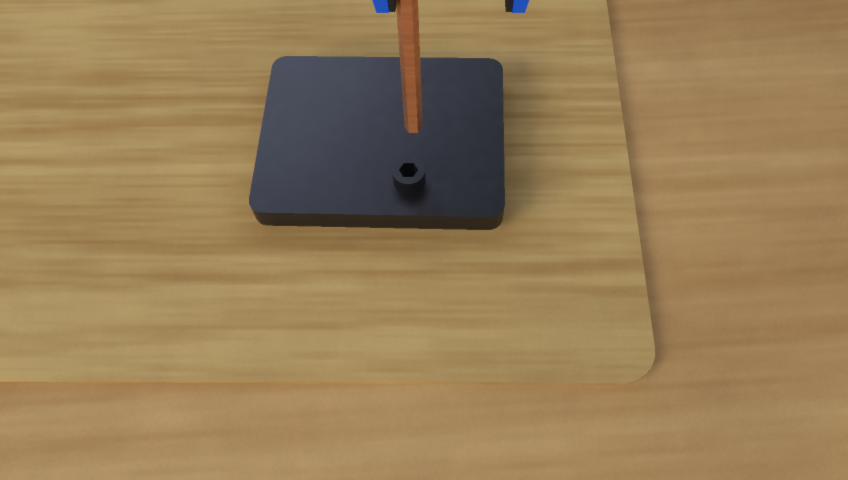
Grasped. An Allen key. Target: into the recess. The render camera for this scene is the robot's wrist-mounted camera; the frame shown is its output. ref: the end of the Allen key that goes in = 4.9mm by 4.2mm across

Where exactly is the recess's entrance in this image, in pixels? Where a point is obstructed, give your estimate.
(408, 169)
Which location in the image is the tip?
(413, 127)
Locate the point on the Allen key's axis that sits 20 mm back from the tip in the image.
(410, 74)
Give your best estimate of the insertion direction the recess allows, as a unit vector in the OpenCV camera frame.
[0.03, 0.46, 0.89]
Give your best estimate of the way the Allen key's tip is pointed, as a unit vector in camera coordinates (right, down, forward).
[0.02, 0.53, 0.85]
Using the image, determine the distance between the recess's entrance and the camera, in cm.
20.9 cm
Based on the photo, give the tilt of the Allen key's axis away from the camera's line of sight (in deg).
40°
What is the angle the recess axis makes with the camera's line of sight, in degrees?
33°
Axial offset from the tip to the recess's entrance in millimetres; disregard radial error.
15.4 mm
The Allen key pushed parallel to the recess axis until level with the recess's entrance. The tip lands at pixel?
(415, 159)
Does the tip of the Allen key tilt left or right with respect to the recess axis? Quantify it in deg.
Left, 1°
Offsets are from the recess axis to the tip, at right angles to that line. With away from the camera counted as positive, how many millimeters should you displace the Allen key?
-3.4 mm
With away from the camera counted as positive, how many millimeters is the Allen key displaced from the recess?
3.4 mm
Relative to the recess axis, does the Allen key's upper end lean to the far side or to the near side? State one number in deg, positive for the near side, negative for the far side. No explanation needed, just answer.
-4
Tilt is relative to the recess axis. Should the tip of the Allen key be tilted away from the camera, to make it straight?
Yes
